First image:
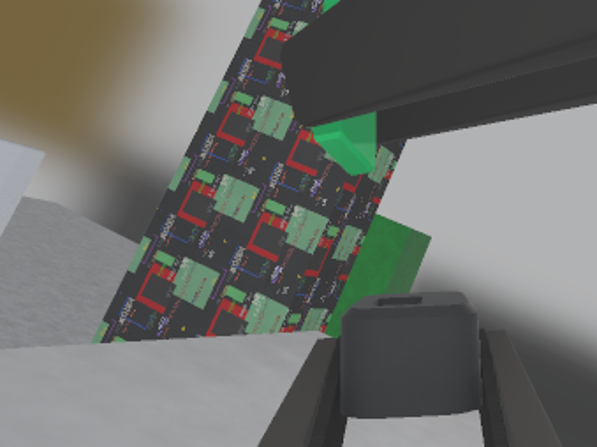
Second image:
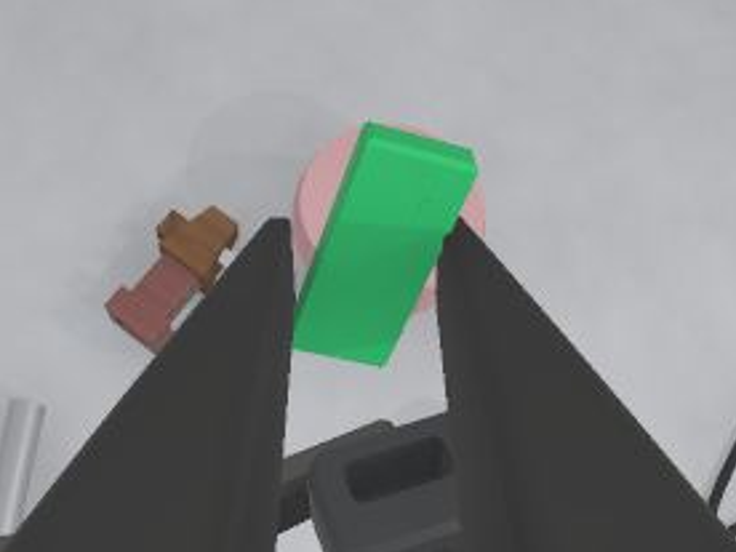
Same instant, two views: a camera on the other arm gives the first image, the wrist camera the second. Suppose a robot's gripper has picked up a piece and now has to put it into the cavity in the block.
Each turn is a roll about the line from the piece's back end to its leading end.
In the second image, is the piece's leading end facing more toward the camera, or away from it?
Away
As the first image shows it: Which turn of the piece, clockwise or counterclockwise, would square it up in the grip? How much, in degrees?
Counterclockwise, 3 degrees
